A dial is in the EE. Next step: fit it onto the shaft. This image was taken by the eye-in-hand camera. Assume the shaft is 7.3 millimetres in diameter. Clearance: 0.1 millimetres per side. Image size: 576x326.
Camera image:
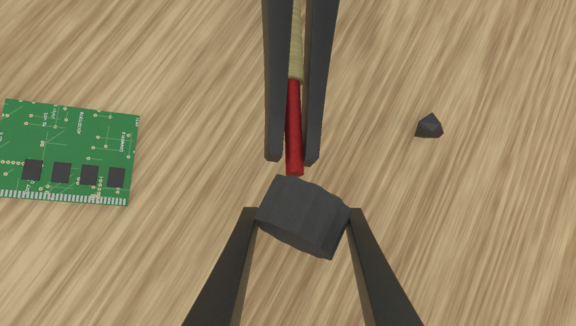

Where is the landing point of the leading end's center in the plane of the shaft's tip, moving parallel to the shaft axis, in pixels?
(311, 170)
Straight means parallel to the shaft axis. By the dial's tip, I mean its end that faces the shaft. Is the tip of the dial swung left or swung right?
It's swung right.
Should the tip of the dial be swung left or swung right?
It should be swung left.
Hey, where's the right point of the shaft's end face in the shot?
(304, 174)
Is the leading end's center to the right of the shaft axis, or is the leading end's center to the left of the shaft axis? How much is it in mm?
6.4 mm right
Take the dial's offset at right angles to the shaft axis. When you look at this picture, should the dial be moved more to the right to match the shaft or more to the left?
left
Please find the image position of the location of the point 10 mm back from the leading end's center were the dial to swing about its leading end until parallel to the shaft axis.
(313, 222)
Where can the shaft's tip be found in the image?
(294, 174)
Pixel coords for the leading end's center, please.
(312, 196)
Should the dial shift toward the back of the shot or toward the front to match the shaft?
Toward the back
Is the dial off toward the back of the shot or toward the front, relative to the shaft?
Toward the front
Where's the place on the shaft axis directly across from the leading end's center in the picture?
(295, 199)
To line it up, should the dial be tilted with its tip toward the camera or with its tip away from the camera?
Tilt it 2.8° with its tip toward the camera.
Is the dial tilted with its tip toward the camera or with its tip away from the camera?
It's tilted 2.8° with its tip away from the camera.
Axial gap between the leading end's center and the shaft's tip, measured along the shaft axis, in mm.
10.2 mm
